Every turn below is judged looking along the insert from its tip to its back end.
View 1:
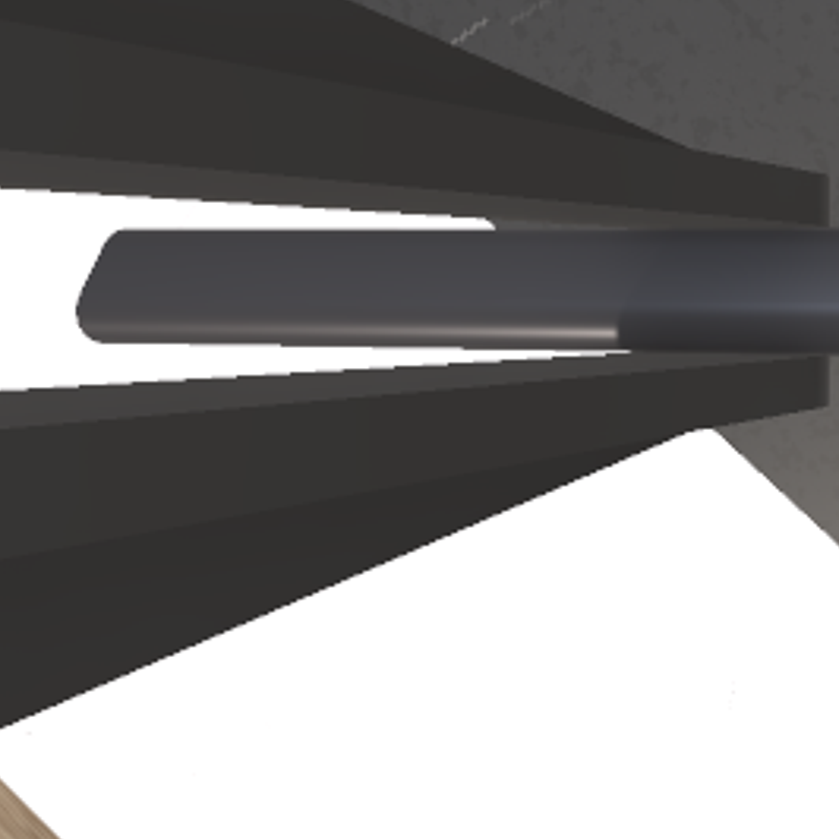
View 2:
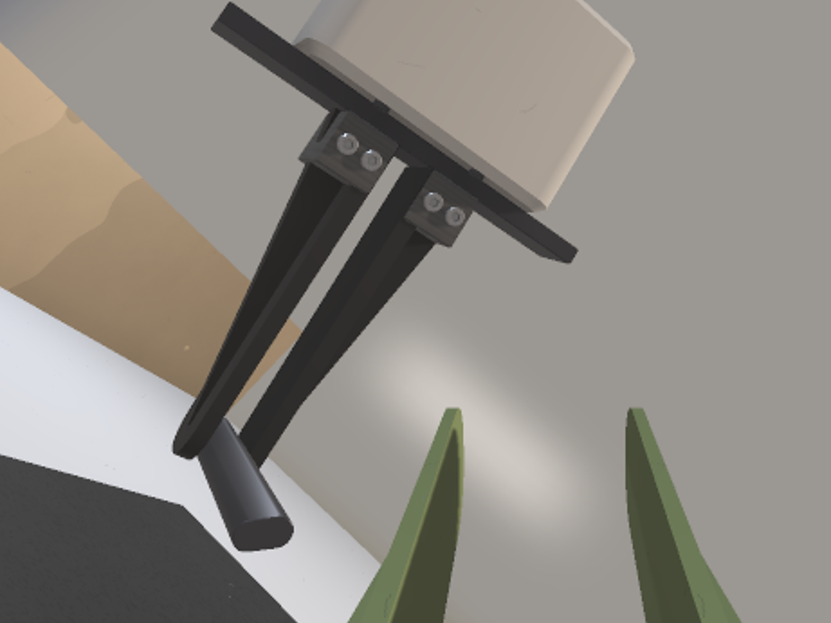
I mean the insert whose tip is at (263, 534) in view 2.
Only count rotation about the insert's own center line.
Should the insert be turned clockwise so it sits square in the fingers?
Yes
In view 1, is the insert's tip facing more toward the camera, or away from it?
Away
